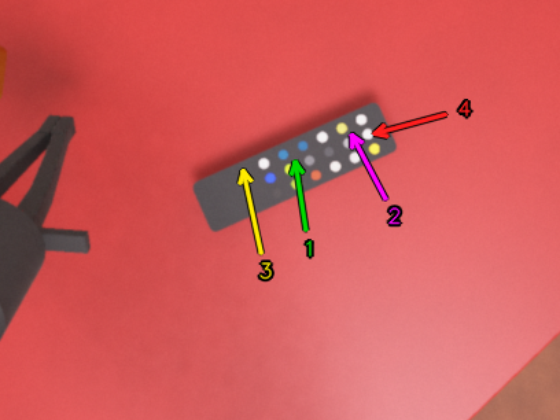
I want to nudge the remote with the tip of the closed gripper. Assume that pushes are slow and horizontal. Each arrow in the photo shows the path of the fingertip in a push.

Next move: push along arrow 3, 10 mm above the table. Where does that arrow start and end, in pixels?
From (261, 252) to (243, 171)

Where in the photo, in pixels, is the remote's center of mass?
(295, 166)

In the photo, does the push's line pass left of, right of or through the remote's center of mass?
Left of it

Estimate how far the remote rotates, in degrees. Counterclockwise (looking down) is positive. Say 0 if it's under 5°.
-25
